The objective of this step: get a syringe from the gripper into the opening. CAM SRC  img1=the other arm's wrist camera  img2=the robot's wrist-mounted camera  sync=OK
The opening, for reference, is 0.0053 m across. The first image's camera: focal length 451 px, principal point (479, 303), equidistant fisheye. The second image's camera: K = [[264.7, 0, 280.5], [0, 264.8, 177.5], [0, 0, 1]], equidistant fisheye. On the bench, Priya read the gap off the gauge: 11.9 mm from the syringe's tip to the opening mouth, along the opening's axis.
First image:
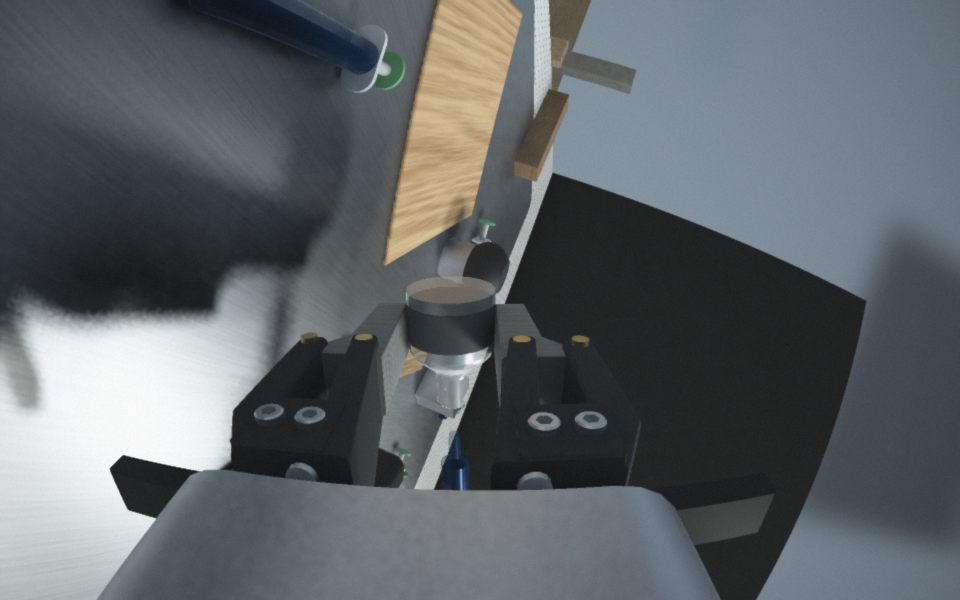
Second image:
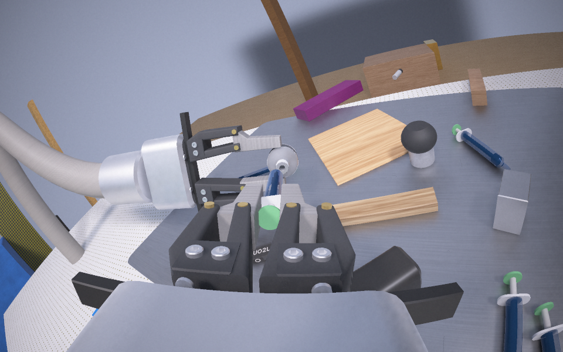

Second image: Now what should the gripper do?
Move the syringe 4 mm right. Then guide it straight in.
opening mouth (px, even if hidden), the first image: (452, 401)
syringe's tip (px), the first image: (454, 433)
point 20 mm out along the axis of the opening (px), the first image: (453, 443)
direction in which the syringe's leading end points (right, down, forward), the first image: [0.01, -0.94, -0.33]
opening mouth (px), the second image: (282, 168)
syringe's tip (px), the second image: (276, 171)
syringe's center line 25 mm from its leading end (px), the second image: (275, 180)
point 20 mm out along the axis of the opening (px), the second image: (281, 174)
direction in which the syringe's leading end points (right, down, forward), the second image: [0.02, -0.27, 0.96]
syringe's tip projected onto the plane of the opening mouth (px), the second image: (277, 168)
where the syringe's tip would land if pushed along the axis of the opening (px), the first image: (453, 407)
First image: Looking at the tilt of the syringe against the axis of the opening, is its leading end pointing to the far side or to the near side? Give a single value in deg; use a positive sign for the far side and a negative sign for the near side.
0
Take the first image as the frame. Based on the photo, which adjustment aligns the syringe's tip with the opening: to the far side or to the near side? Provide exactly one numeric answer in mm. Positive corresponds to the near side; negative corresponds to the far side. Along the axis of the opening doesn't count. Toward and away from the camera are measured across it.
-4
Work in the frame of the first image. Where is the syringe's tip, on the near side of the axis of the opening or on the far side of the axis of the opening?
near side
